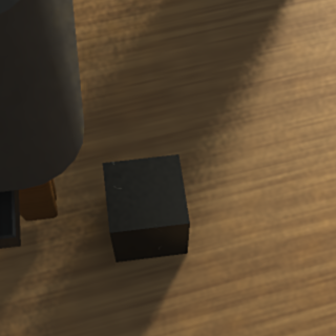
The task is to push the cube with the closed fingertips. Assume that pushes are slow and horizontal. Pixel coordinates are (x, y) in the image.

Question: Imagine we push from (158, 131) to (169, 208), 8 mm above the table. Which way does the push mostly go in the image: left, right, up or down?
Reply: down

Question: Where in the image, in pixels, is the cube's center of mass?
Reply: (146, 209)

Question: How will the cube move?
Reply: It slides, and turns clockwise by about 30° (seen from above).
